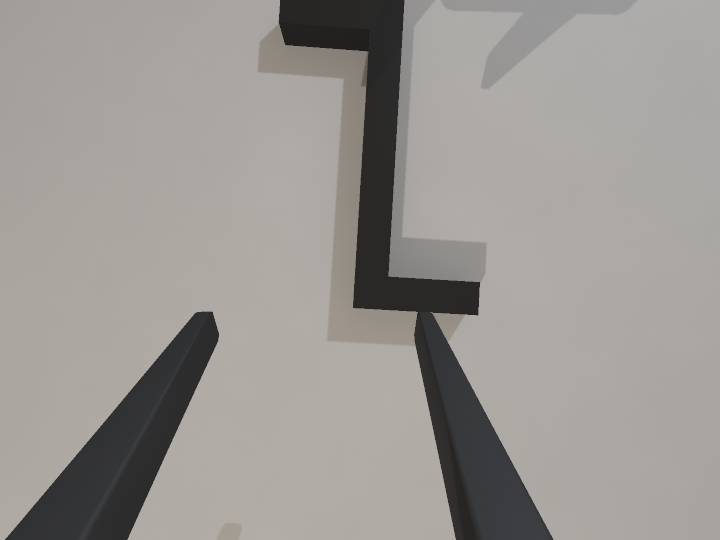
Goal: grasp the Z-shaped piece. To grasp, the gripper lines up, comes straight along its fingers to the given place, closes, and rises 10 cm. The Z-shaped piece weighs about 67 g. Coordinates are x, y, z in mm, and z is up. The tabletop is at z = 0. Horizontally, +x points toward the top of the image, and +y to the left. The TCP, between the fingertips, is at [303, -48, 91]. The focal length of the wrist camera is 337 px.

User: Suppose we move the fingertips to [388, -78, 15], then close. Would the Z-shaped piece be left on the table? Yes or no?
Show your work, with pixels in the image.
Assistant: Open fingertips: [336, 138] and [445, 140]
Their height above the table: 15 mm
Way in: clear.
The fingers overlap it by 7 mm from their tips.
Width at the pads: 17 mm
Once gripped, the pads press on it head-on.
Weight: about 67 g
Center of mass: [377, 157]
The pads can hold that.
Answer: No

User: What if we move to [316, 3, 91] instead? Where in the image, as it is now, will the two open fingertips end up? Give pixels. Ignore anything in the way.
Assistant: [35, 278] and [239, 279]

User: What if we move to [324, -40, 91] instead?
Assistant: [189, 250] and [389, 251]
